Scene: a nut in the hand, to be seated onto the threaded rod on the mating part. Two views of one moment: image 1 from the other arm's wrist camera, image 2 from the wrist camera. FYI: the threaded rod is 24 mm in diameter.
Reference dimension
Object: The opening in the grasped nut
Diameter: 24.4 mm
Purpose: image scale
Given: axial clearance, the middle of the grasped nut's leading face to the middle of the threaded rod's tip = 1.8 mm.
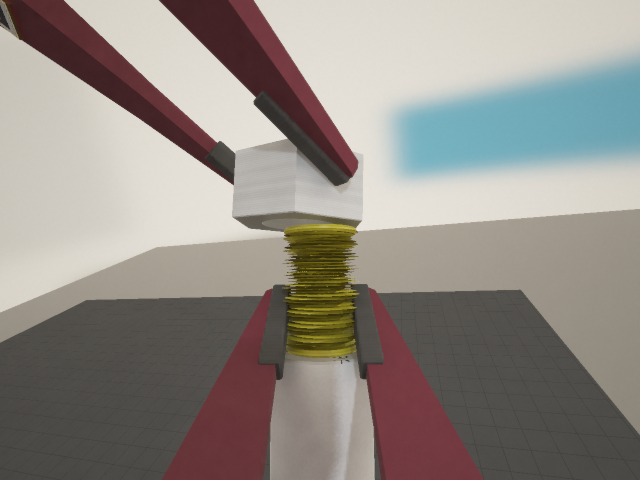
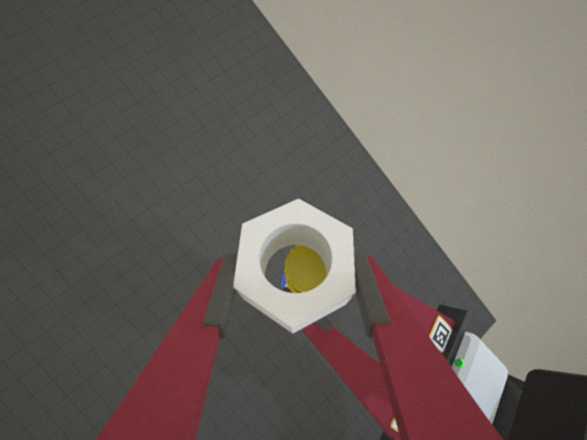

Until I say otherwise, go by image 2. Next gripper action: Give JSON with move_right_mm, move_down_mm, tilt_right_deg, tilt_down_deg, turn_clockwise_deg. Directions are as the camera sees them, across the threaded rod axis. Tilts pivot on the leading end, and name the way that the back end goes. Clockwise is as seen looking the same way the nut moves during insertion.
{"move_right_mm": 6.9, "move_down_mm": -3.6, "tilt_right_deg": -1, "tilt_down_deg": 2, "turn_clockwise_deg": 0}
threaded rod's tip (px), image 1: (320, 229)
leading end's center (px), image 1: (299, 225)
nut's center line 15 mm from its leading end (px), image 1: (301, 181)
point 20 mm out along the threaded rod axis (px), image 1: (319, 167)
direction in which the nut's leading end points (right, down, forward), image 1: [-0.03, 0.99, -0.11]
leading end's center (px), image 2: (295, 273)
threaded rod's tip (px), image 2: (312, 265)
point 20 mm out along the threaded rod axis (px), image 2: (315, 249)
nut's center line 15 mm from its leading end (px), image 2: (295, 261)
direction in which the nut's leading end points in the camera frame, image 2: [0.01, 0.44, 0.90]
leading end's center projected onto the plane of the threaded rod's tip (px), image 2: (295, 274)
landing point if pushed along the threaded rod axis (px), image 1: (299, 230)
